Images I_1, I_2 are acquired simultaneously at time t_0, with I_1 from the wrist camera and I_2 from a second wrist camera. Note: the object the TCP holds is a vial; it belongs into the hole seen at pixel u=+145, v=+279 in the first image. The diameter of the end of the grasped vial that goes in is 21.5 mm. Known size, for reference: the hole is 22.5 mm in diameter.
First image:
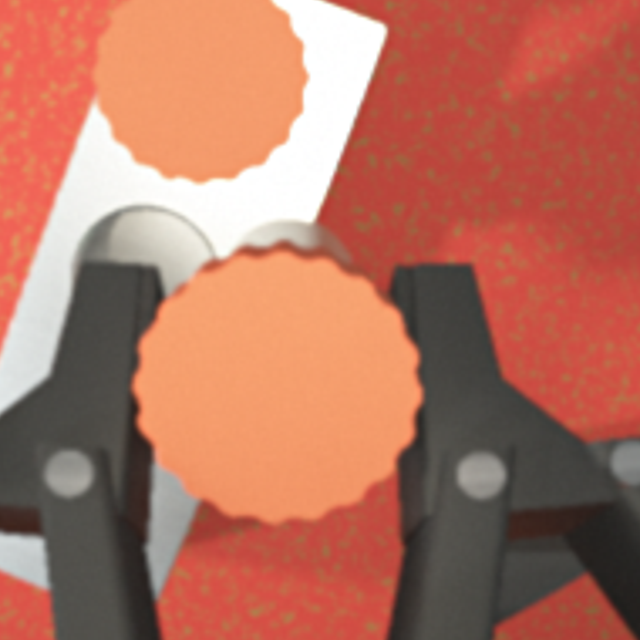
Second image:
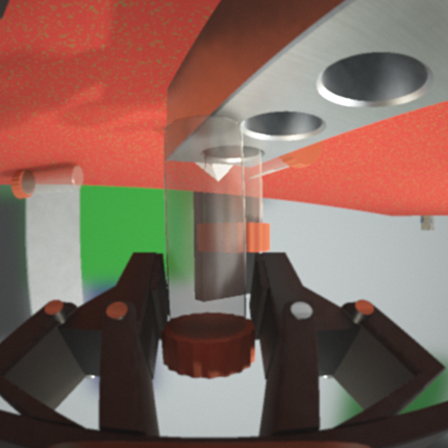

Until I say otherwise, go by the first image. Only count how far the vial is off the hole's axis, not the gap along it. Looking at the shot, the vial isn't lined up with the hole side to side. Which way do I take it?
Left
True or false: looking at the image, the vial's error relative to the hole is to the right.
True
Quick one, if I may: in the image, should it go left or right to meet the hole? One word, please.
left
